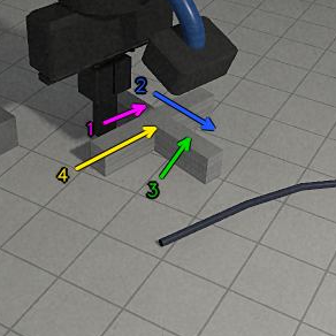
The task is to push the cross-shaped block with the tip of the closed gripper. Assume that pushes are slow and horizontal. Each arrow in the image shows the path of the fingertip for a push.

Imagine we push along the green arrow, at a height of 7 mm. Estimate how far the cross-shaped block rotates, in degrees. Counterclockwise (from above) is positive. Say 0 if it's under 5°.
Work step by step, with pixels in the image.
The push goes from [161, 176] to [188, 139].
In the image, it goes mostly up.
The center of mass is at [155, 129]. Projected to the push's height, it's at [154, 135].
The push's line passes right of the center of mass.
Pushing up, right of the center of mass, turns it counterclockwise.
Answer: 25
